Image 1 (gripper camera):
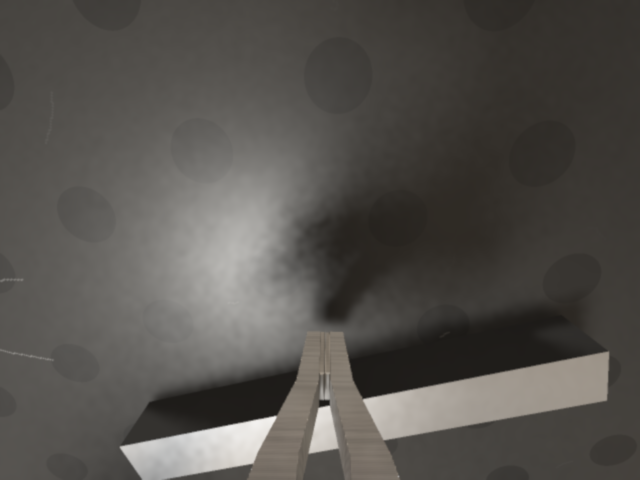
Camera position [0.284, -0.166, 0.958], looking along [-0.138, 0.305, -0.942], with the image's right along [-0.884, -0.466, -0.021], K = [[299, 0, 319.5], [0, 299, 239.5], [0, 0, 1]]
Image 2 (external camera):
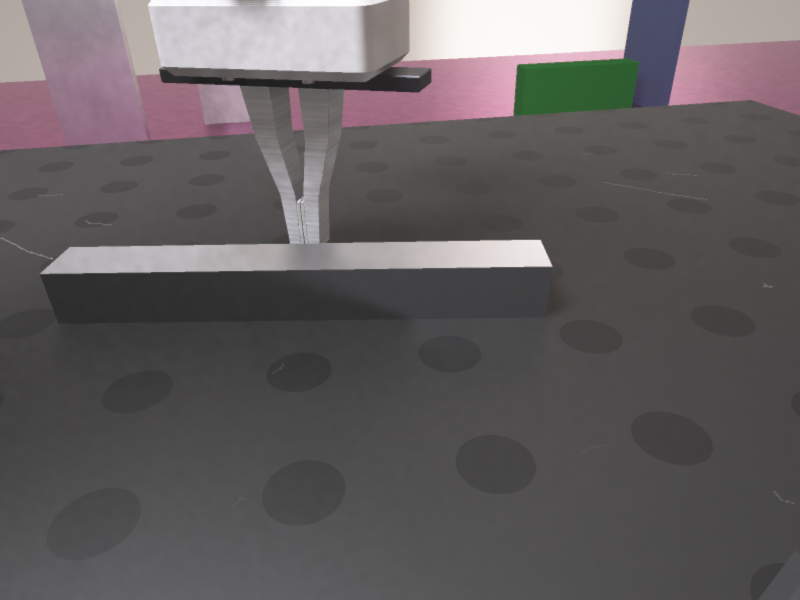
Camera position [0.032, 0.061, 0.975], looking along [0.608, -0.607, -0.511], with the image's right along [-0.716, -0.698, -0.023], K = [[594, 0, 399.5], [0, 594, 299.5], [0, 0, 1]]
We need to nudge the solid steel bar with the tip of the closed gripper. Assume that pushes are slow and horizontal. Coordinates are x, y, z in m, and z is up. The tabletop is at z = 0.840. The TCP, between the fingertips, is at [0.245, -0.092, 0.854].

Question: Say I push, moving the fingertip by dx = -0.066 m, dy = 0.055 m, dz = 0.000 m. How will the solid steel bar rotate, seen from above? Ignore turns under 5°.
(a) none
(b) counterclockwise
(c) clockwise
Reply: c
